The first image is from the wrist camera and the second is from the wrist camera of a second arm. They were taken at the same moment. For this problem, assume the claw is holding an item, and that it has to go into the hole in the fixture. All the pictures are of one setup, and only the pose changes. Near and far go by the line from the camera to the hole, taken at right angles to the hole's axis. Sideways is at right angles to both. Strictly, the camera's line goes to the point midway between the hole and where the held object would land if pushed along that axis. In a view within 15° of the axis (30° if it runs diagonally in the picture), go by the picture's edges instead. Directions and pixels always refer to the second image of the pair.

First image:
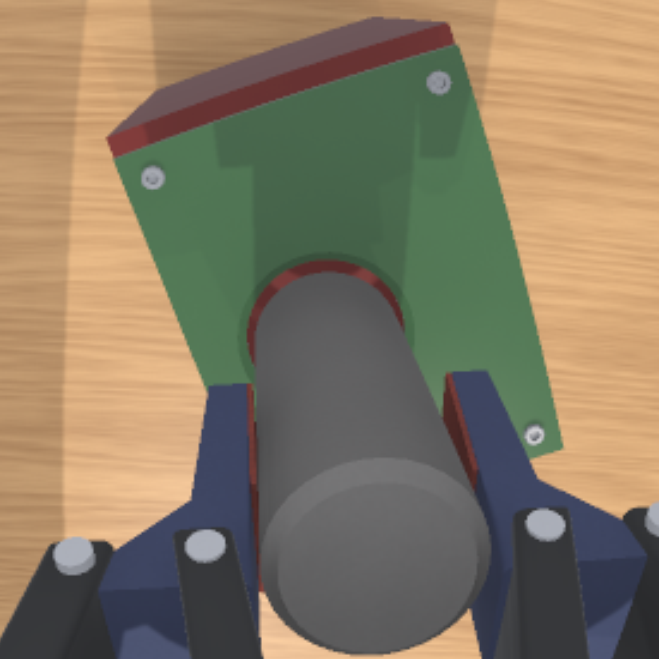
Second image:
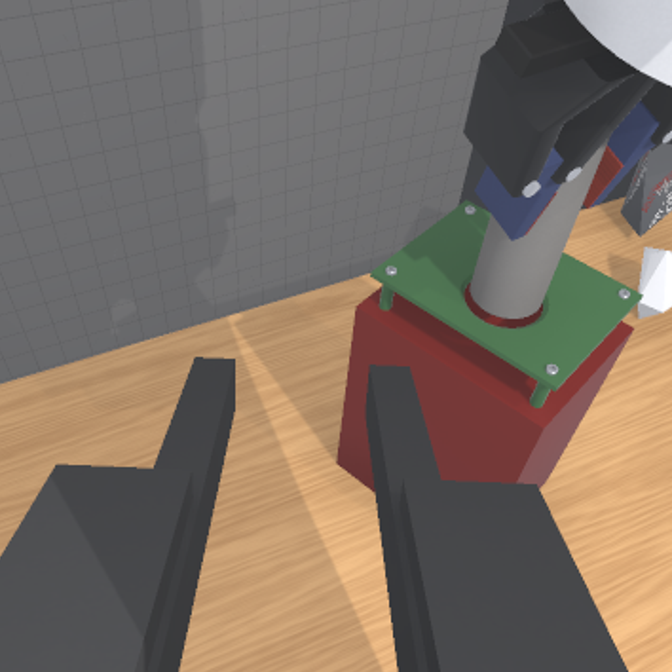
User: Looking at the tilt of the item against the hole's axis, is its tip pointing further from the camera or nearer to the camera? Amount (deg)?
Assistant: 0°

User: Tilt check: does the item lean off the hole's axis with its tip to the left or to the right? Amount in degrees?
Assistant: 0°

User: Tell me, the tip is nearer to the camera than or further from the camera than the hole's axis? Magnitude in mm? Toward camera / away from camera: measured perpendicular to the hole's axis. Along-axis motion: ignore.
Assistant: 0 mm

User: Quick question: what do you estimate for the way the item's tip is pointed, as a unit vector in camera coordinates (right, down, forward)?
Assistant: [-0.04, 0.59, 0.81]

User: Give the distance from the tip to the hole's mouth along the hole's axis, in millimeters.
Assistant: 0

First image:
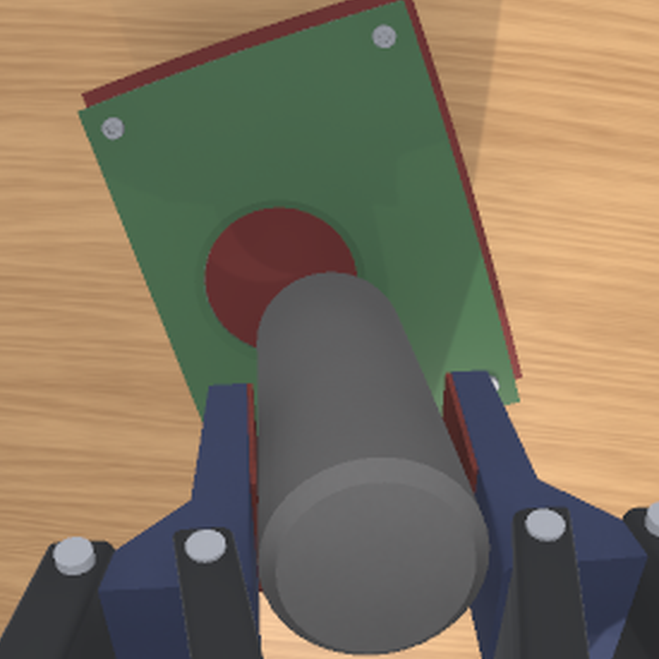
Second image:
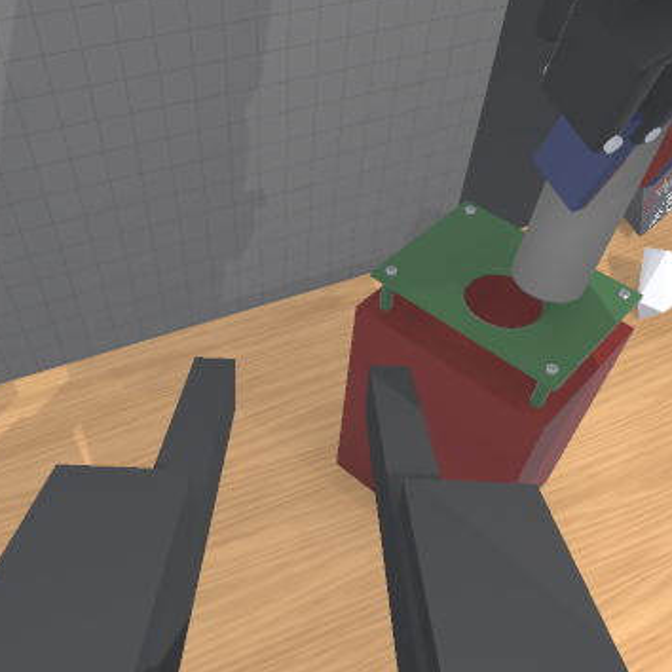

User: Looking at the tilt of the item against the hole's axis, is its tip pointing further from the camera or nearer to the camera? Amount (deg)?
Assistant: 4° nearer

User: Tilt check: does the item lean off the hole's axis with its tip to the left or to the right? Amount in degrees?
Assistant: 2° left

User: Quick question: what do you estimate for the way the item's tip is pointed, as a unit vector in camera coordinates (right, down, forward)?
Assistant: [-0.11, 0.62, 0.77]

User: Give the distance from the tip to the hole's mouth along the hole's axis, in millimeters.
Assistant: 10

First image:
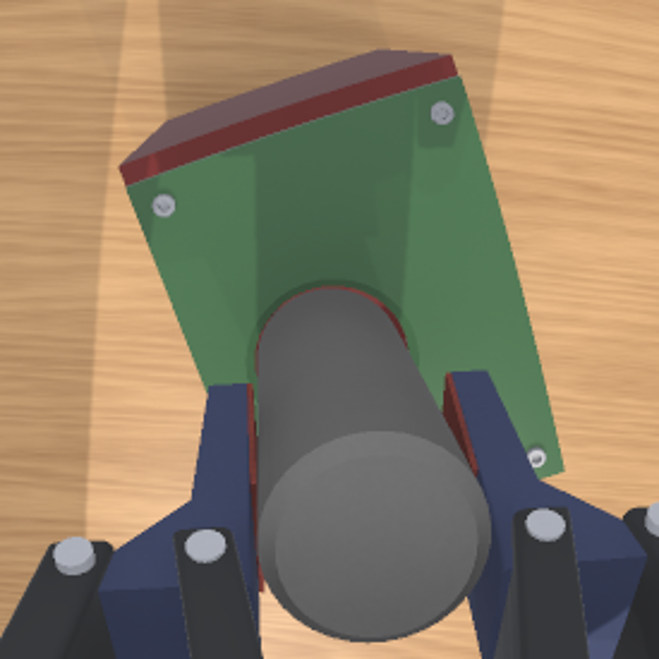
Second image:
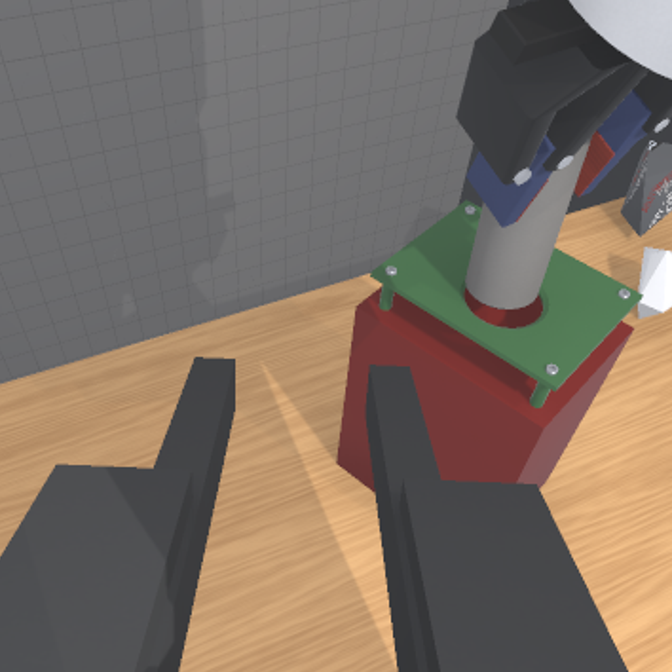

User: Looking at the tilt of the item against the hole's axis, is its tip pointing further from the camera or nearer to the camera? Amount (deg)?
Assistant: 2° nearer

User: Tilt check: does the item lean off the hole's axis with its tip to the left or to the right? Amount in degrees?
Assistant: 2° right

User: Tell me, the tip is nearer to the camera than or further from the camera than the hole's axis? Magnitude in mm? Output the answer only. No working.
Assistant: 1 mm further

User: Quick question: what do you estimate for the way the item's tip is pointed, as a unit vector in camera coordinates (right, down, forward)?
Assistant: [-0.01, 0.62, 0.78]

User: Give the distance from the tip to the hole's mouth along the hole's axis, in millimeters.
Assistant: 3

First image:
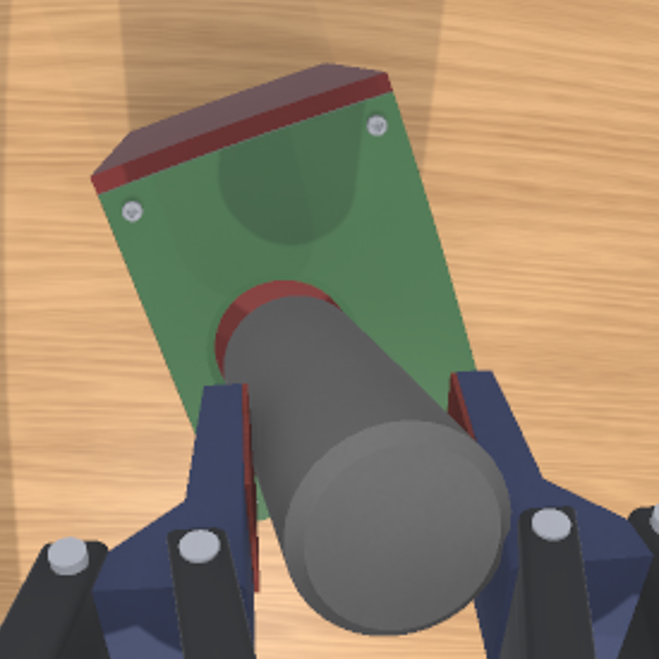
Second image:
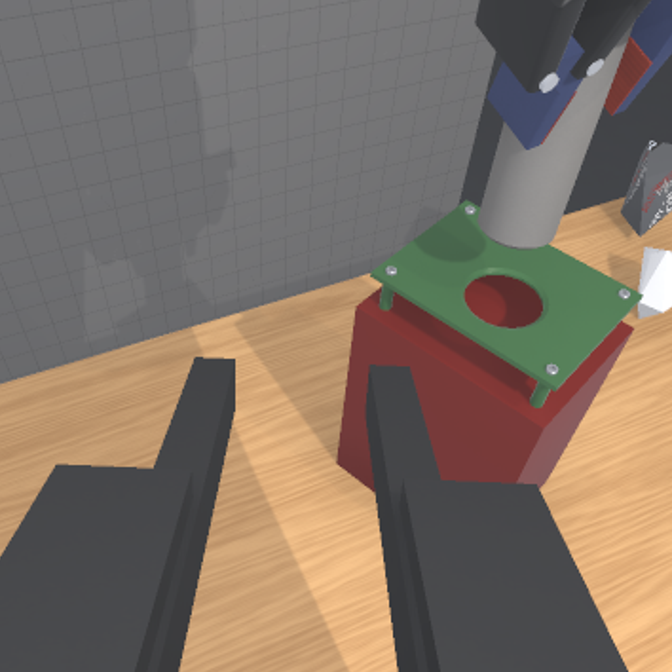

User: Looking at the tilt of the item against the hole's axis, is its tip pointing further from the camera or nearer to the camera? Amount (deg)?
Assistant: 6° nearer

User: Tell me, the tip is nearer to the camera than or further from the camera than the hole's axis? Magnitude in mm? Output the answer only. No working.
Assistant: 3 mm further

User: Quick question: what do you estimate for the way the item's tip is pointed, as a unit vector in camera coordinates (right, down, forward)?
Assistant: [-0.07, 0.67, 0.74]

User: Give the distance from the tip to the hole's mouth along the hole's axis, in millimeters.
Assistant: 27

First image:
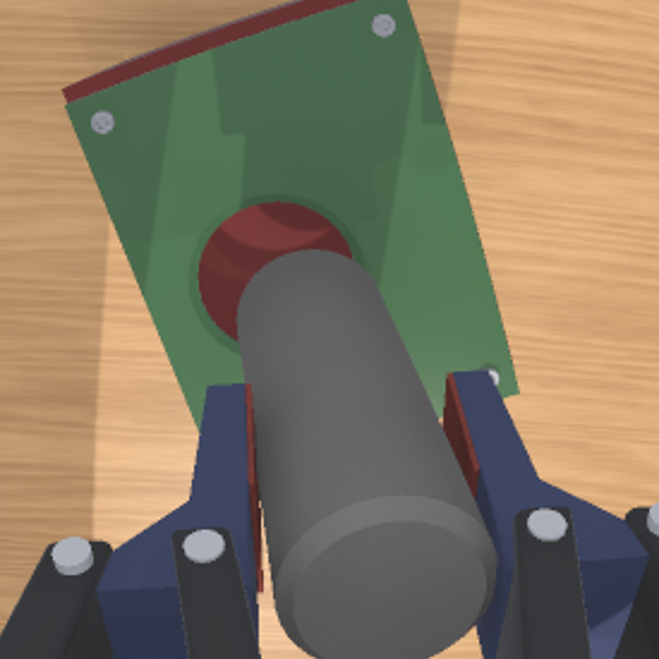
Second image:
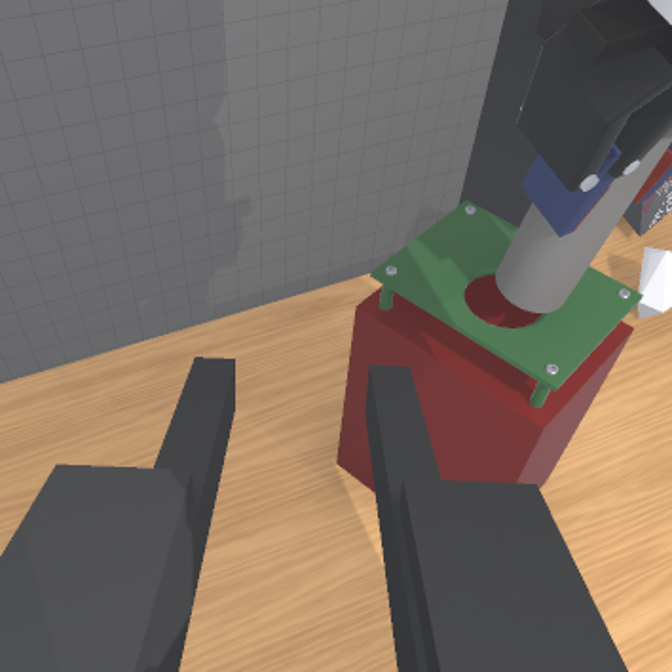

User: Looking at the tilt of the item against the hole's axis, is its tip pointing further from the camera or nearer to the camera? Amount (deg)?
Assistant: 1° further

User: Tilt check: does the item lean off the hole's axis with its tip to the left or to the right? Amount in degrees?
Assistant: 8° left

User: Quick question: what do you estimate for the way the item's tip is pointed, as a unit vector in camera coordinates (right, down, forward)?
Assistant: [-0.15, 0.53, 0.84]

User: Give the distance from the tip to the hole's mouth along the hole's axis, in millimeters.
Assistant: 6
